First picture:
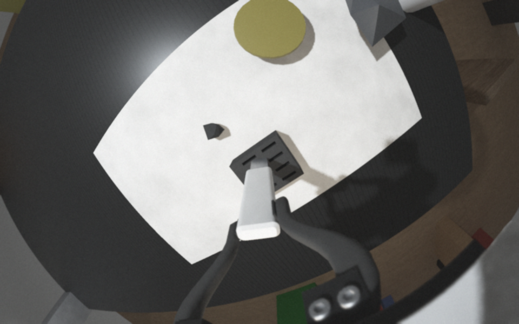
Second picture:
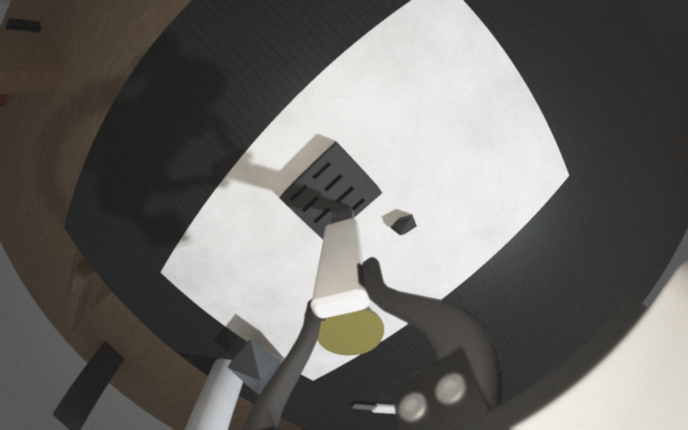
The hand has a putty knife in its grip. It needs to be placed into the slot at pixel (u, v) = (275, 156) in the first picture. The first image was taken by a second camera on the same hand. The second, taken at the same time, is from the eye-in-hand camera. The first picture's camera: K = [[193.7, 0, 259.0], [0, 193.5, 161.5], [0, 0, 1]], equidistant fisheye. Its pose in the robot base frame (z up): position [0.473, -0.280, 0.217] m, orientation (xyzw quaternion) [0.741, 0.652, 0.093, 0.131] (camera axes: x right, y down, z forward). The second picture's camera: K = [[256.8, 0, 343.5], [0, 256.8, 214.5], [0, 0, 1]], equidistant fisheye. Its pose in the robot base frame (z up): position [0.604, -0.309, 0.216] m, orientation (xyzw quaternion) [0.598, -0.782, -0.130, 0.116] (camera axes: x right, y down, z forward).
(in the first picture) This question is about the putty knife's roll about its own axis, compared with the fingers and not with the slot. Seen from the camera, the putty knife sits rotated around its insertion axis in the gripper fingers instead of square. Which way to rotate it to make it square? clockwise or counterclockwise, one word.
counterclockwise

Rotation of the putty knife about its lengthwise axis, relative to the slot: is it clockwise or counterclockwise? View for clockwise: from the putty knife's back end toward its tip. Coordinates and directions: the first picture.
clockwise

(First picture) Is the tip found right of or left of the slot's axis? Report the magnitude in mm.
18 mm left

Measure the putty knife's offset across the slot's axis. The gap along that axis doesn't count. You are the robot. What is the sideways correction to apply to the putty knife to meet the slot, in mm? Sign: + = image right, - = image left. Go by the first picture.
+18 mm

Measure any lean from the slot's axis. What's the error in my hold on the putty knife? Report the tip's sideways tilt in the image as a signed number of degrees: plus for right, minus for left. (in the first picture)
-2°

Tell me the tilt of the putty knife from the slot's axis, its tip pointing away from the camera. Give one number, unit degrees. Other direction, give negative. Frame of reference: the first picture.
-1
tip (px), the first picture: [259, 159]
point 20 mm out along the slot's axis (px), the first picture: [276, 162]
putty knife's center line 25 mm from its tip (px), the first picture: [259, 167]
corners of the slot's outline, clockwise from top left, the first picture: [268, 160], [281, 151], [283, 153], [269, 162]
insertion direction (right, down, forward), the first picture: [0.03, -0.32, 0.95]
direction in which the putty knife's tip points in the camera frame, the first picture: [0.00, -0.33, 0.94]
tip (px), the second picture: [342, 209]
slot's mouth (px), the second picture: [321, 215]
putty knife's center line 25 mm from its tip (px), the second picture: [342, 220]
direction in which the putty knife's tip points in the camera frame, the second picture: [0.01, -0.33, 0.94]
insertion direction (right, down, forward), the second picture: [-0.03, -0.34, 0.94]
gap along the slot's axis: 0 mm
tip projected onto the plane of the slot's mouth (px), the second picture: [342, 209]
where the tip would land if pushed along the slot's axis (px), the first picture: [259, 159]
